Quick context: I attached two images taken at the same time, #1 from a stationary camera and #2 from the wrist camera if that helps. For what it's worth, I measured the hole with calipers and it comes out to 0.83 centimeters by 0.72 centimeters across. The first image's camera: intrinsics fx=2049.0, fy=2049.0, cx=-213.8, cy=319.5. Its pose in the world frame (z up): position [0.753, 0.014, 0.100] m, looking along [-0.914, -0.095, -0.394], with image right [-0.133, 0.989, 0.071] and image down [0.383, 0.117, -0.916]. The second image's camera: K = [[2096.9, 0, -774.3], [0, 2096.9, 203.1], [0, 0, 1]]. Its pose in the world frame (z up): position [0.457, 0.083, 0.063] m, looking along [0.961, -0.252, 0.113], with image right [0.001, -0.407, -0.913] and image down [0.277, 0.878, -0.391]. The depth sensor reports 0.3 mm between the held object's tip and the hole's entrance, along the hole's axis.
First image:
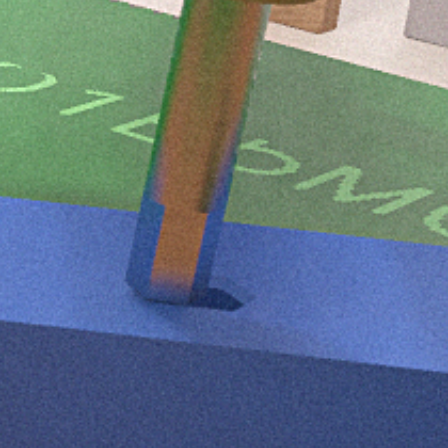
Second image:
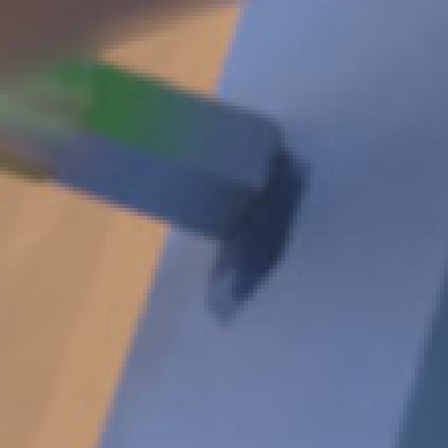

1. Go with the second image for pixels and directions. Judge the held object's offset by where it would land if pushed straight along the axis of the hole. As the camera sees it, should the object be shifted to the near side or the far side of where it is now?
the near side
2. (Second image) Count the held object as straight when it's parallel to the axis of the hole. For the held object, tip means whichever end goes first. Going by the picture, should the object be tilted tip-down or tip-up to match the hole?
tip-down
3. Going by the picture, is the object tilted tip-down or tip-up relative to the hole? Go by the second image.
tip-up
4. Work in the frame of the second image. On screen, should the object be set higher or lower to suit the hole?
lower
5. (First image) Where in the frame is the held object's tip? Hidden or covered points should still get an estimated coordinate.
x=164, y=292
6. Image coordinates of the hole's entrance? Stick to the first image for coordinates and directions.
x=204, y=291
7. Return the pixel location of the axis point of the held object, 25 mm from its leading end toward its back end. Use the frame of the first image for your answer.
x=217, y=46
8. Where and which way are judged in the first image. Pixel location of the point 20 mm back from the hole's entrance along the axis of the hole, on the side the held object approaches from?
x=235, y=96
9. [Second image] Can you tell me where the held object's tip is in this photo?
x=248, y=179
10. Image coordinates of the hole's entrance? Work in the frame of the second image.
x=254, y=236
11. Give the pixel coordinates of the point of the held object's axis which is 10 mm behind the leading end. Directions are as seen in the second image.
x=65, y=115
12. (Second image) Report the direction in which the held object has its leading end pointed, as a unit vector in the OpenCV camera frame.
[0.93, 0.34, -0.10]
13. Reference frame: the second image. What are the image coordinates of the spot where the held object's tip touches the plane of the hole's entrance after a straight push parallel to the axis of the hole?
x=254, y=181
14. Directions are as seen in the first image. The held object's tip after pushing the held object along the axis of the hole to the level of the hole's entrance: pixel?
x=164, y=295
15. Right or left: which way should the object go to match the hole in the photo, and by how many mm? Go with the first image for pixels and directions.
Right, 4 mm
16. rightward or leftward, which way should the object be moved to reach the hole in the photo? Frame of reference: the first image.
rightward
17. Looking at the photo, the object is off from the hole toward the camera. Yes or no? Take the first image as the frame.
Yes
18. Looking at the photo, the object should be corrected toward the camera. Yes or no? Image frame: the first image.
No
